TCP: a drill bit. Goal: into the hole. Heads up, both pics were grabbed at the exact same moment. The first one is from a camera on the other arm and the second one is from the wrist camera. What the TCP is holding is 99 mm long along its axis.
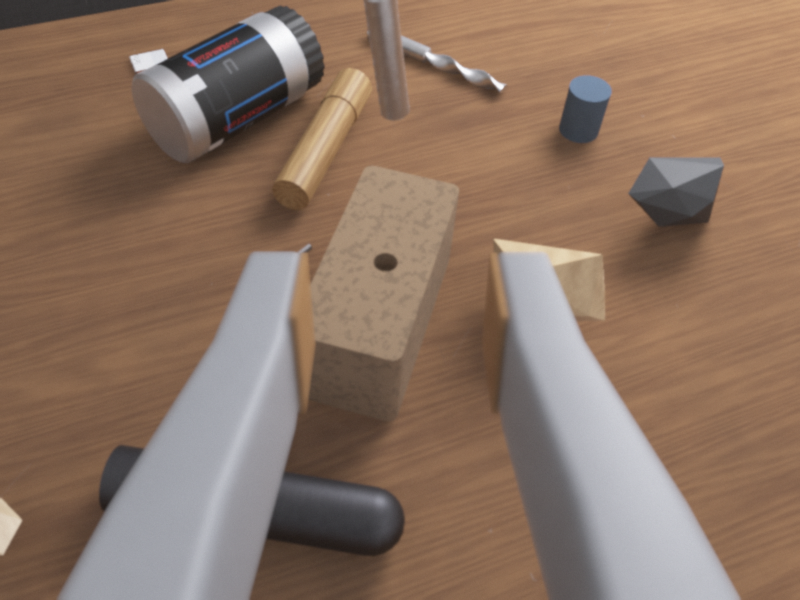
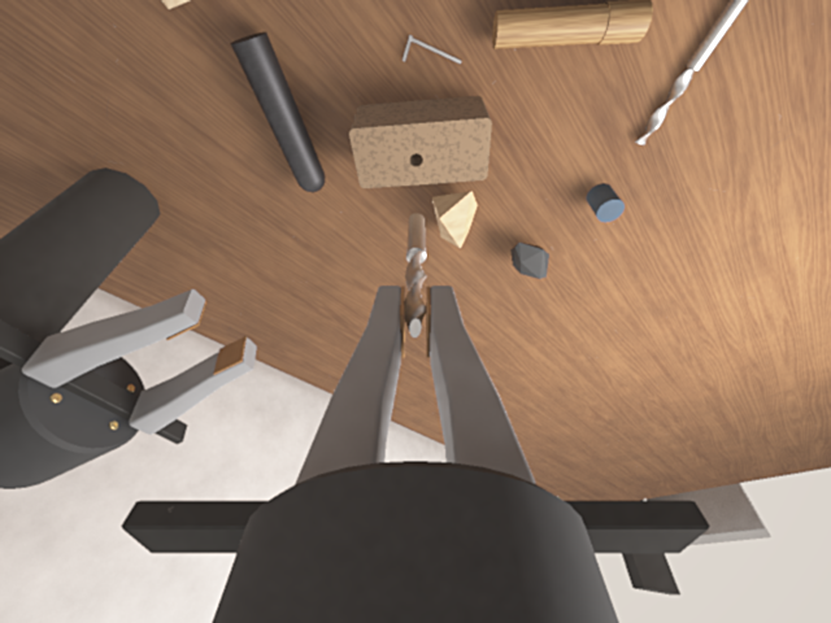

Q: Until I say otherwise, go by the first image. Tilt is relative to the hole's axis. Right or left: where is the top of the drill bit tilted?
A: left
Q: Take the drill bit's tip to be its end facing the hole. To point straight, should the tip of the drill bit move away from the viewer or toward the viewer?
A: away
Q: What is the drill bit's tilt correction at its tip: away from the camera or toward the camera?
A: The tip needs 2.5° away from the camera.
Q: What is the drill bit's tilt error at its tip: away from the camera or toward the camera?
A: The tip is off by 2.5° toward the camera.
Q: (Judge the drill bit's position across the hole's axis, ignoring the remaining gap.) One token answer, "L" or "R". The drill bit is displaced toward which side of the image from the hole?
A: R
